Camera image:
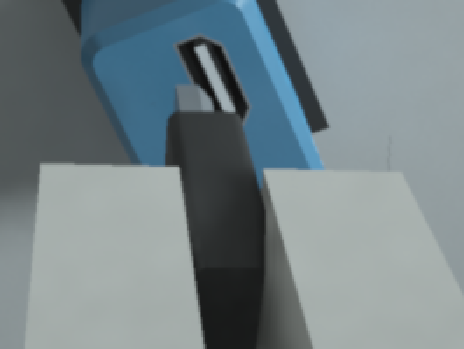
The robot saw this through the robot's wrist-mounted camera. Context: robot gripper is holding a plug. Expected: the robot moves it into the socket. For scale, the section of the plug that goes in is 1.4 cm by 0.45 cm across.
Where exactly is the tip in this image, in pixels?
(190, 130)
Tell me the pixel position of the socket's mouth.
(216, 83)
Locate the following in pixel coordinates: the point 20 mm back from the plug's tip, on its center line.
(211, 246)
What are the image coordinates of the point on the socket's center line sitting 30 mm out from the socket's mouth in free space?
(252, 239)
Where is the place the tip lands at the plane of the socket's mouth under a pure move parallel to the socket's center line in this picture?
(185, 103)
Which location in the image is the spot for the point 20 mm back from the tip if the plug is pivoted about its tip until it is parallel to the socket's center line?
(208, 238)
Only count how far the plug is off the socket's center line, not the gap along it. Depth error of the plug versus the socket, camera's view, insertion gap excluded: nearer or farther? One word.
farther
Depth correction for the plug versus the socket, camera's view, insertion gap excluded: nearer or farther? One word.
nearer
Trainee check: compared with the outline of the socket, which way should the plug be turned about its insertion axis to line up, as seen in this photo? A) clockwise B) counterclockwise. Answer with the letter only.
B
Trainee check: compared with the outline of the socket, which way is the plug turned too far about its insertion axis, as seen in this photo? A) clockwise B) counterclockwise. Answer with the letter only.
A
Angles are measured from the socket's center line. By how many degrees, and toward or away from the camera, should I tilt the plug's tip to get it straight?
3 degrees, away from the camera.
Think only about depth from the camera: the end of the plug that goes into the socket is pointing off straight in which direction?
Toward the camera
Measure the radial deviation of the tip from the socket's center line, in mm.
4.9
